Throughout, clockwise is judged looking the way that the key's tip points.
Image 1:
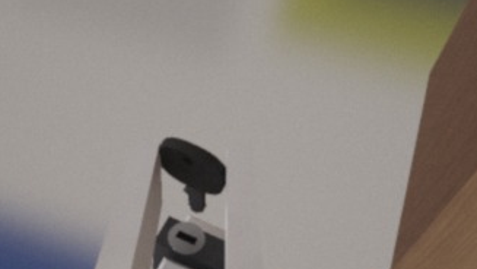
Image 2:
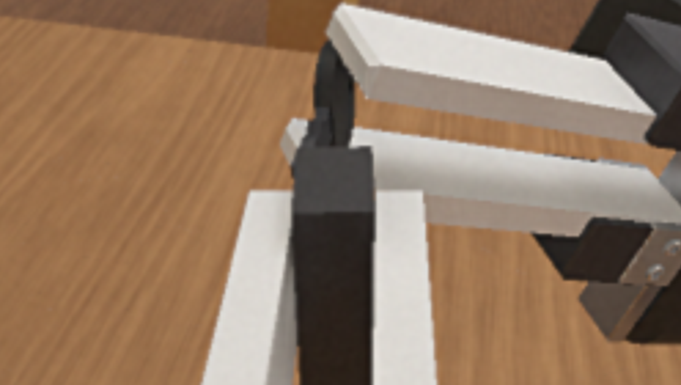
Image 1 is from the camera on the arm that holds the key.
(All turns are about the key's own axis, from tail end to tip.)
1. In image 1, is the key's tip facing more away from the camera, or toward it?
away
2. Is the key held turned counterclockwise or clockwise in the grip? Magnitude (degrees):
26° clockwise
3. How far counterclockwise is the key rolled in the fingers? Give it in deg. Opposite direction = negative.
-26
